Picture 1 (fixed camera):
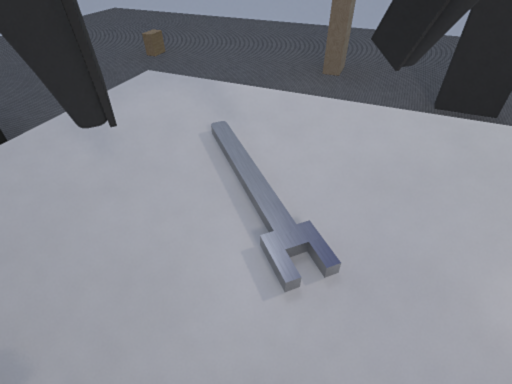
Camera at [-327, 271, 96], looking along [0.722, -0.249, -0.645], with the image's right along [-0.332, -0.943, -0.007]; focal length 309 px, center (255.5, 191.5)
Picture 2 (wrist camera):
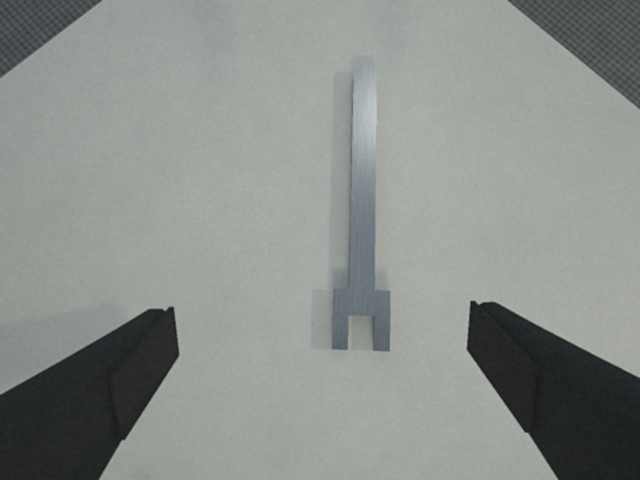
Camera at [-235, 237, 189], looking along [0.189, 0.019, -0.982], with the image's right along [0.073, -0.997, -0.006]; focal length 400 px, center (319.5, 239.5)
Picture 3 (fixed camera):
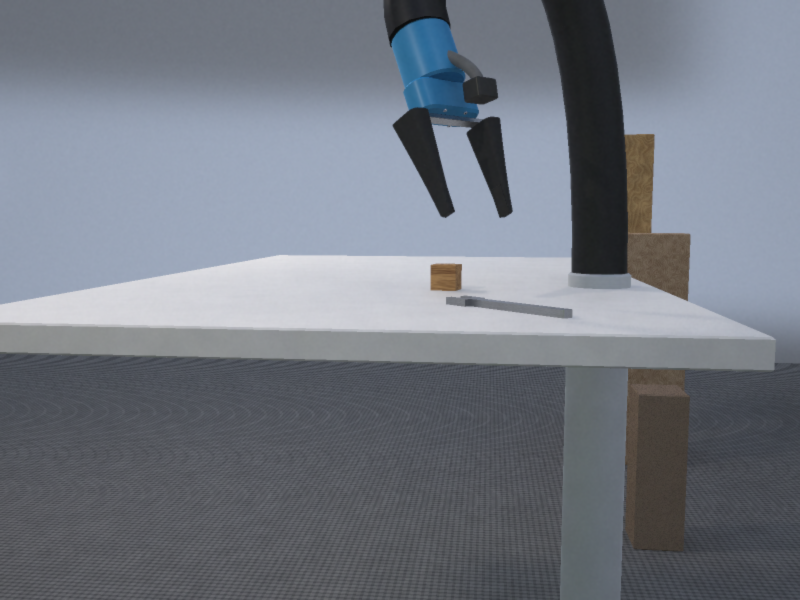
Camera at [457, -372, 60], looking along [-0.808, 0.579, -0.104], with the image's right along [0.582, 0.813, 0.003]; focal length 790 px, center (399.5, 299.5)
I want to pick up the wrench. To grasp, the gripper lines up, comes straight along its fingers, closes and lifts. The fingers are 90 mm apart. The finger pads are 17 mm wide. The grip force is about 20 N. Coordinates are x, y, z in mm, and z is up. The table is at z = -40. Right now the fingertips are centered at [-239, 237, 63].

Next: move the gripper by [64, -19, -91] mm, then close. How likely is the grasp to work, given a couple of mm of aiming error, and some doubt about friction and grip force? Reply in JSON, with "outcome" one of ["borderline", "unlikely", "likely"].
{"outcome": "borderline"}
